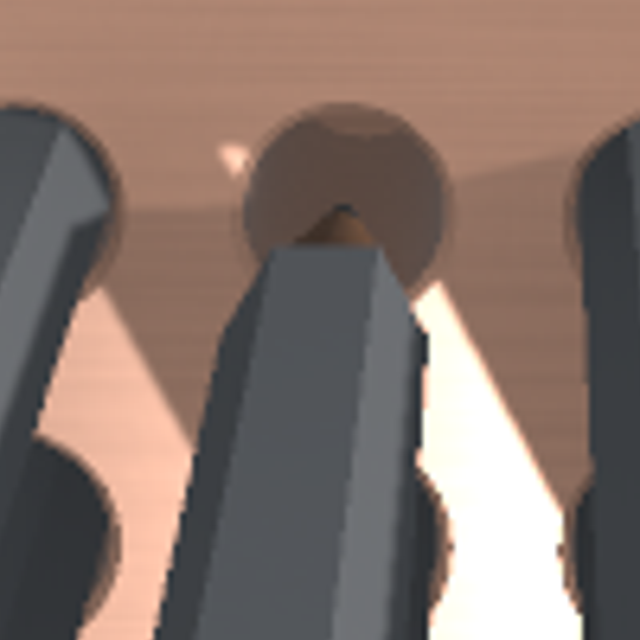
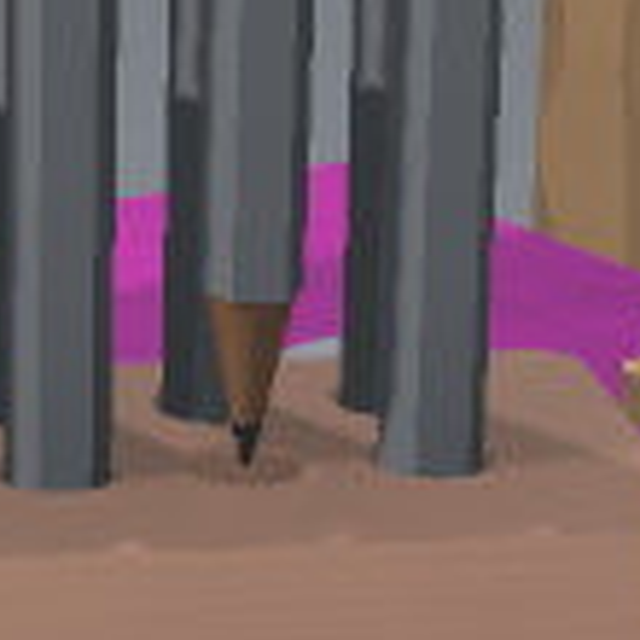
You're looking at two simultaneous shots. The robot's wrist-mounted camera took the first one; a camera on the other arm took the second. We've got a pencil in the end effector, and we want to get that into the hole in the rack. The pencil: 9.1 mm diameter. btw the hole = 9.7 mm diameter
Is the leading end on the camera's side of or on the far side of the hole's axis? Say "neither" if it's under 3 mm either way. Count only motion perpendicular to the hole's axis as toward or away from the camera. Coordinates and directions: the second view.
neither
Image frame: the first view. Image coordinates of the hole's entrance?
[343, 215]
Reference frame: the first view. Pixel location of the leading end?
[343, 212]
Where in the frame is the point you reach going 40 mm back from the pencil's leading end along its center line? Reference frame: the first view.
[286, 594]
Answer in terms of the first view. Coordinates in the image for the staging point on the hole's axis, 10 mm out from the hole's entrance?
[332, 293]
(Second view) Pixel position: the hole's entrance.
[245, 463]
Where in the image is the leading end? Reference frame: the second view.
[245, 462]
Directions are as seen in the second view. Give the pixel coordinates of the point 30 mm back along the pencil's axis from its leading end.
[255, 115]
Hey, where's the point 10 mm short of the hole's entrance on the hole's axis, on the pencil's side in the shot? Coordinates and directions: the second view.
[248, 349]
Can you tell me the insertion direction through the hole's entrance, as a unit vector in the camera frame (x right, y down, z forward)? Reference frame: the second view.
[-0.01, 0.95, 0.31]
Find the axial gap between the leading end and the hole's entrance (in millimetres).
0.2 mm
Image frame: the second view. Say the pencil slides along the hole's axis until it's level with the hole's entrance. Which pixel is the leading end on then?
[245, 464]
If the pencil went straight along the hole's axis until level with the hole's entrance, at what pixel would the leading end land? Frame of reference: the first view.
[343, 211]
